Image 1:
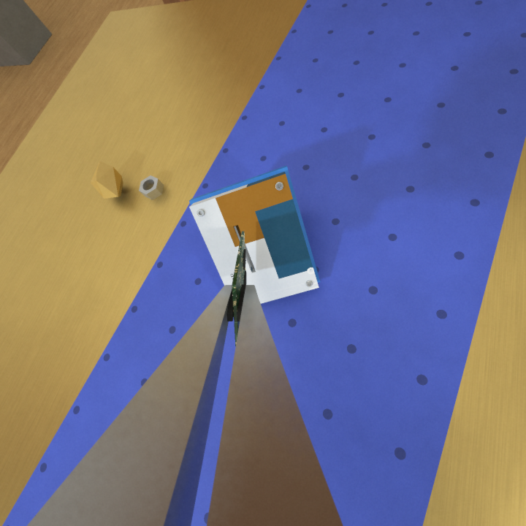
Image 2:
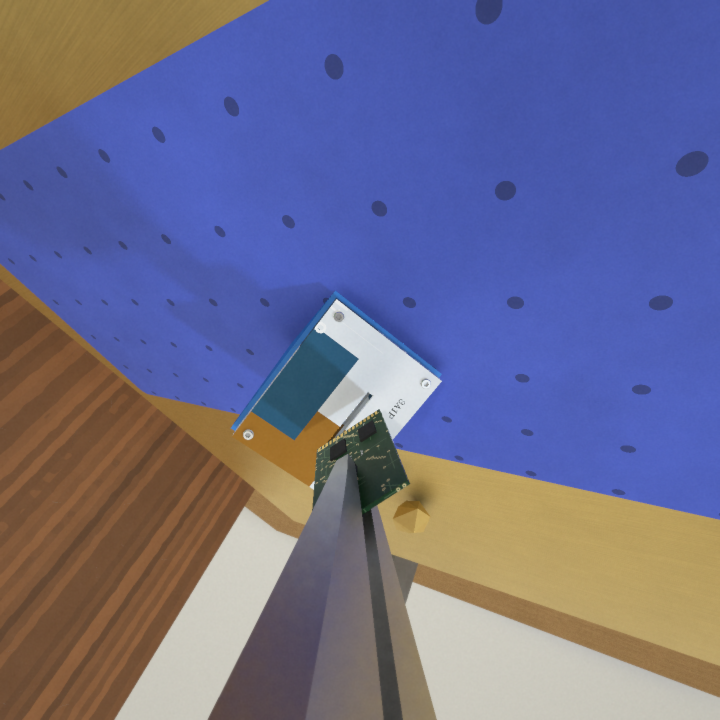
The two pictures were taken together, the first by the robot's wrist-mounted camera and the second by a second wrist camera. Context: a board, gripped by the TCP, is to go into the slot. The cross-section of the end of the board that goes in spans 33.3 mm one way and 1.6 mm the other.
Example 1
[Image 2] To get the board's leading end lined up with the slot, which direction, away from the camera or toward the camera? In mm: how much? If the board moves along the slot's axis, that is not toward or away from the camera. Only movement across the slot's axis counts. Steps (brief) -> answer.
Image 2: tip at (348, 430), slot at (347, 422)
Image 1: tip at (243, 256), slot at (245, 250)
Let g be the gap along the axis, d the offset away from image 2's camera, and s the offset to the right in image 2
s ≈ 0.1 mm
In image 2 it looks 3.7 mm out along the axis: 0.38 g + 0.92 d = 3.7
In image 1 it looks 4.0 mm out along the axis: 0.38 g - 0.24 d + 0.89 s = 4.0
Solving: g = 10.2 mm, d = -0.2 mm
Answer: Away, 0.2 mm
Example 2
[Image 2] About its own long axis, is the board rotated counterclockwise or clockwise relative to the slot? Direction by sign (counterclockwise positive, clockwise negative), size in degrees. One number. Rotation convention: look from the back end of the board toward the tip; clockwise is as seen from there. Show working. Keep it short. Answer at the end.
Across its tip, its midline runs from (317, 450) to (380, 410)
Matched to the slot, that would run from (326, 458) to (372, 401)
So it's rolled about 19° clockwise
Answer: -19
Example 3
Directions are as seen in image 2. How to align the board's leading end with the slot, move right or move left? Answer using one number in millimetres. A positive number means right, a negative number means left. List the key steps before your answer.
Tip at (348, 430), slot at (347, 422)
Gap along the axis ≈ 10.1 mm
Pushed straight in, it lands at (347, 421)
Its miss has a component of 0.2 px right
Scale that way ≈ 2.12 px/mm
Offset = 0.2 / 2.12 = 0.1 mm
Answer: -0.1
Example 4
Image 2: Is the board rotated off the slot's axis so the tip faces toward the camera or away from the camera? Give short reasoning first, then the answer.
If it were straight, the board would be seen about 24° from end-on
It's seen about 22° from end-on
Its back end leans 24 - 22 = 2° toward the camera, so its tip points away from the camera
Answer: Away
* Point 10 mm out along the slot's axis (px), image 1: (243, 256)
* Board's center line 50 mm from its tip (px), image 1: (238, 300)
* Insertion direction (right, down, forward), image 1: [0.02, -0.42, 0.91]
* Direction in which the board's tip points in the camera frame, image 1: [-0.01, -0.44, 0.90]
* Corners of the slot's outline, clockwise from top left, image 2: (368, 392), (372, 395), (327, 450), (323, 447)
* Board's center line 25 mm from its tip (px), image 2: (352, 454)
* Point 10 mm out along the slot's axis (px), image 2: (348, 430)
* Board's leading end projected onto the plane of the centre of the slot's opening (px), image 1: (245, 250)
